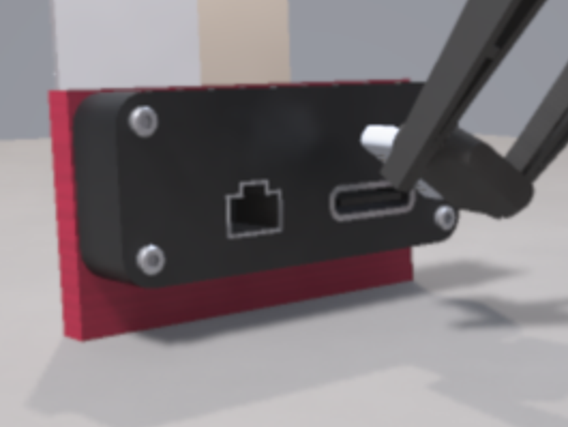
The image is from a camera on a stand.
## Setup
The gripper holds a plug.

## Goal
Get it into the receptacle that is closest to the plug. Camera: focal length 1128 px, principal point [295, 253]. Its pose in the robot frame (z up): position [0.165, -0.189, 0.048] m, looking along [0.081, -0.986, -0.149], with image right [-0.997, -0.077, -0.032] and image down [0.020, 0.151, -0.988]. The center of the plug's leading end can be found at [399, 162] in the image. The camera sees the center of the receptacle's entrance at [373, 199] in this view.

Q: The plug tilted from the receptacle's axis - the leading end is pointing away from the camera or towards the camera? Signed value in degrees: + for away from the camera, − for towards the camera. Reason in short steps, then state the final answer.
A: Leading end at [399, 162]
30 mm back along its center line: [496, 175]
If it were straight, that would be at [513, 167]
The difference has a component of 15.2 px towards the camera
At about 3.62 px/mm, that's 15.2 / 3.62 = 4.2 mm
Its tail end leans asin(4.2 / 30) = 8° that way, so its leading end points away from the camera
Answer: 8
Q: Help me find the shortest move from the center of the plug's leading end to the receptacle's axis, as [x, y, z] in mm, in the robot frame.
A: [-1.1, -1.0, -8.4]
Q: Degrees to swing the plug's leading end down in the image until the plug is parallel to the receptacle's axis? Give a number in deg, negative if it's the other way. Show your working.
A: Leading end at [399, 162]
30 mm back along its center line: [496, 175]
If it were straight, that would be at [513, 167]
The difference has a component of 9.3 px down in the image
At about 5.5 px/mm, that's 9.3 / 5.5 = 1.7 mm
Its tail end leans asin(1.7 / 30) = 3° that way, so its leading end points up in the image
Answer: 3
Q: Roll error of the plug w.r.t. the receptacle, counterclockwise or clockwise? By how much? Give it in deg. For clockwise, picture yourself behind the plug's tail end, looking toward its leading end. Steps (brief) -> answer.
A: Across its leading end, its midline runs from [394, 171] to [405, 152]
Matched to the receptacle, that would run from [399, 173] to [399, 150]
So it's rolled about 36° clockwise
Answer: Clockwise, 36°
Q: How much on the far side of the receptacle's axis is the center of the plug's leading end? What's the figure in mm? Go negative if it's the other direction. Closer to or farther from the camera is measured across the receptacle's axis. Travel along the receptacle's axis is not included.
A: -2.6
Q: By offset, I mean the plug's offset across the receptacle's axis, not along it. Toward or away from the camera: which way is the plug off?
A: Toward the camera
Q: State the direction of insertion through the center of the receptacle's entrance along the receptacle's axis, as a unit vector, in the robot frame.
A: [0.68, -0.73, 0.00]
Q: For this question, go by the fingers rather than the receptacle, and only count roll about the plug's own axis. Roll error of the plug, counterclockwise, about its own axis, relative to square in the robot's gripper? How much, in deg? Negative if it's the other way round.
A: -19
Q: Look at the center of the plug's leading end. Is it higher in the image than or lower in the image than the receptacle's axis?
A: Higher
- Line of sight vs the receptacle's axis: 43°
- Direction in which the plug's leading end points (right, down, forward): [-0.51, -0.15, 0.85]
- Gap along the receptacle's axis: 9.8 mm
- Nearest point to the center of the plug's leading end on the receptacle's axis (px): [405, 202]
